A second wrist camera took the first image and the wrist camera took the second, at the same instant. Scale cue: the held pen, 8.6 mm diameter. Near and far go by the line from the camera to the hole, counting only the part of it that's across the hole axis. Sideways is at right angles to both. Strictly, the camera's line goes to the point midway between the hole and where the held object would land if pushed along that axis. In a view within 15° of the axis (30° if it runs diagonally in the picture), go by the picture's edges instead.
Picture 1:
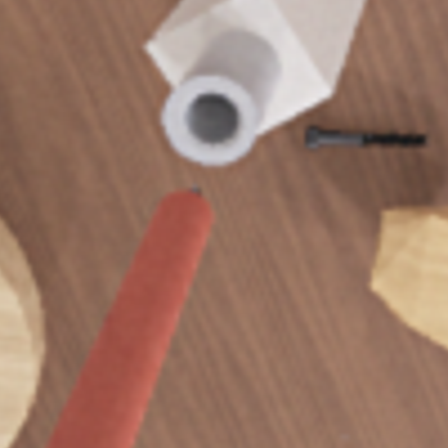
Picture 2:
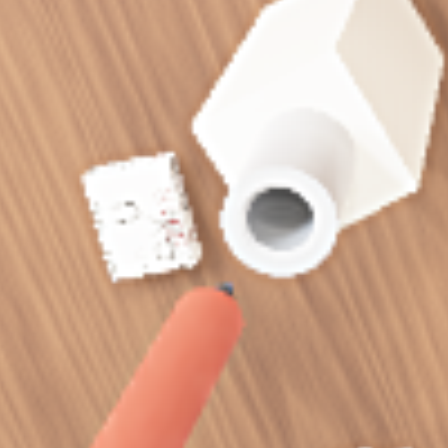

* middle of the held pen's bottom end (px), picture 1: [195, 189]
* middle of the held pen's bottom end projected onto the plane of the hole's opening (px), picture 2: [260, 210]
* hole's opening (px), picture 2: [279, 221]
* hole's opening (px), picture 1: [211, 120]
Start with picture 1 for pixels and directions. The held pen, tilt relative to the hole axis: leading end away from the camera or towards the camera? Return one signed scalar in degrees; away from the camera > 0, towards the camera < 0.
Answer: 2
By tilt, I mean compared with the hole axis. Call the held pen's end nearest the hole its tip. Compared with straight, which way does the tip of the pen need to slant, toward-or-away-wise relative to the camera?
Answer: Toward the camera
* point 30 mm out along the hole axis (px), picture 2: [246, 304]
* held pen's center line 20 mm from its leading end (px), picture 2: [191, 351]
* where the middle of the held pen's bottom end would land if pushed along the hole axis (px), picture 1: [227, 129]
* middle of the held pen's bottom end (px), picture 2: [227, 285]
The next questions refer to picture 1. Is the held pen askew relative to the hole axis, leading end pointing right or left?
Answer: left
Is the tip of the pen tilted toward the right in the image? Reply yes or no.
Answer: no
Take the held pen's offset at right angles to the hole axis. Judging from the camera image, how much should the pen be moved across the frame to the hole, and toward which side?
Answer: 3.2 mm toward the left
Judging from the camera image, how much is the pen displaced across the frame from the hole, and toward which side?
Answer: 3.2 mm toward the right
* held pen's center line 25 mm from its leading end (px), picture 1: [168, 254]
